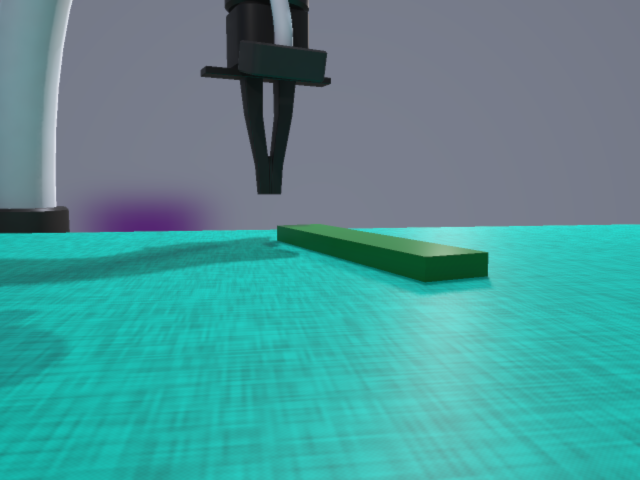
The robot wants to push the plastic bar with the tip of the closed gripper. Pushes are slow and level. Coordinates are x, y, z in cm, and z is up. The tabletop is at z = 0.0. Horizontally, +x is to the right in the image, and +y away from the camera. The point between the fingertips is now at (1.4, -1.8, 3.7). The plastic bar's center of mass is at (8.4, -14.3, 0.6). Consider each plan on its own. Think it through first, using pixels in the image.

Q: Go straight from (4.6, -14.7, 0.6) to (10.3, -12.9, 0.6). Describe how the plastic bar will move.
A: Center of mass: (357, 244)
Path: (299, 246) to (383, 242)
Looking along the push, its line passes 0.8 cm left of the center of mass.
Pushing on the left turns it clockwise.
Answer: It slides, and turns clockwise by about 25° (seen from above).

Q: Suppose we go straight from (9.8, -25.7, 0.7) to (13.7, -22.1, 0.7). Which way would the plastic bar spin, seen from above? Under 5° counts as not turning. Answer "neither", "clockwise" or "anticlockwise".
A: Center of mass: (357, 244)
Path: (403, 272) to (468, 261)
Looking along the push, its line passes 9.3 cm right of the center of mass.
Pushing on the right turns it counterclockwise.
Answer: anticlockwise

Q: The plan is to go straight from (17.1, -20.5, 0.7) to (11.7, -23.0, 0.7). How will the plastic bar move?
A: Center of mass: (357, 244)
Path: (522, 255) to (433, 262)
Looking along the push, its line passes 9.3 cm left of the center of mass.
Pushing on the left turns it clockwise.
Answer: It slides, and turns clockwise by about 15° (seen from above).

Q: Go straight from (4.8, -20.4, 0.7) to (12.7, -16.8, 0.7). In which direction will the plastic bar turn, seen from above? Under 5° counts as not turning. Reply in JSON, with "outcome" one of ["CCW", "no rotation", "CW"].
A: Center of mass: (357, 244)
Path: (299, 257) to (429, 249)
Looking along the push, its line passes 4.0 cm right of the center of mass.
Pushing on the right turns it counterclockwise.
Answer: {"outcome": "CCW"}

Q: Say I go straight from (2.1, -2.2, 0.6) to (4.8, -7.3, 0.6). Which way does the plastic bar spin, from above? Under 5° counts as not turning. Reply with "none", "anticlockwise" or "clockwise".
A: Center of mass: (357, 244)
Path: (276, 229) to (305, 235)
Looking along the push, its line passes 0.1 cm left of the center of mass.
That leaves almost no lever to turn it.
Answer: none
